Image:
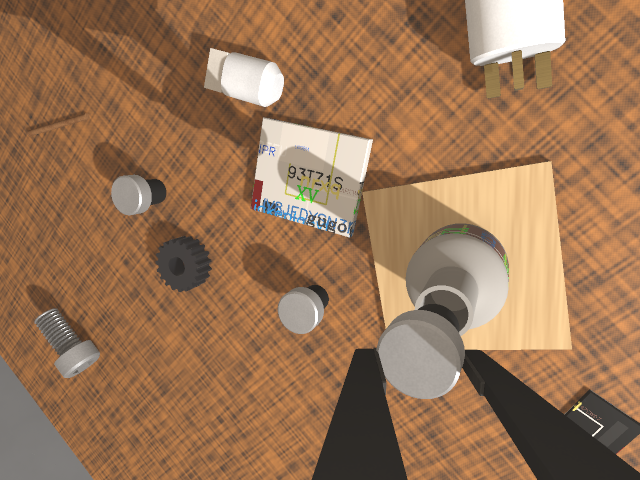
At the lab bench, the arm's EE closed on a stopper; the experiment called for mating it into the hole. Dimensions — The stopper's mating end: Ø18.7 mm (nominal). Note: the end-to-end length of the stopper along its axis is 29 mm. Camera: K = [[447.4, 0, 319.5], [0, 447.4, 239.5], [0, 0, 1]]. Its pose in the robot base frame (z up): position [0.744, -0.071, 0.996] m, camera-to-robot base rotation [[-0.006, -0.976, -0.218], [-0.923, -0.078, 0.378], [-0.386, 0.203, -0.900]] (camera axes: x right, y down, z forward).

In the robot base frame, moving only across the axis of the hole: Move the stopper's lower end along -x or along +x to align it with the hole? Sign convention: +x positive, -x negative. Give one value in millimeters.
-1.1

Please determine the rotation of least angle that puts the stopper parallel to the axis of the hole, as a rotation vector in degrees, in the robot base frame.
[3, 0, 0]

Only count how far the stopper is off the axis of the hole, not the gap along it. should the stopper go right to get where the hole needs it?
yes

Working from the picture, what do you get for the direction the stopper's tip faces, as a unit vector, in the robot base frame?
[0.00, -0.05, -1.00]

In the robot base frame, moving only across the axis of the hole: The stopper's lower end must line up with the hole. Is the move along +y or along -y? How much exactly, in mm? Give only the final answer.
-y, 0.6 mm

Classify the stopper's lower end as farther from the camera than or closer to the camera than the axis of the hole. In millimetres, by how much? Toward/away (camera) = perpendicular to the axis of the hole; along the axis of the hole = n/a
closer, 0.9 mm

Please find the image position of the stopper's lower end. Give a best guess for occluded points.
[435, 326]

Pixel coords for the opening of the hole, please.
[443, 312]

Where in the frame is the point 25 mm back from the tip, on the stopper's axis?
[419, 355]

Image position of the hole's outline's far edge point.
[435, 333]

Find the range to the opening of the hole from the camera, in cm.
18.7 cm

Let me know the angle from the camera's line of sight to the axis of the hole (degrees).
22 deg

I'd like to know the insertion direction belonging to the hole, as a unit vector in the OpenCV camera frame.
[0.39, -0.20, 0.90]

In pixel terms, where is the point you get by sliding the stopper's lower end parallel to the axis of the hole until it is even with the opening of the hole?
[441, 310]
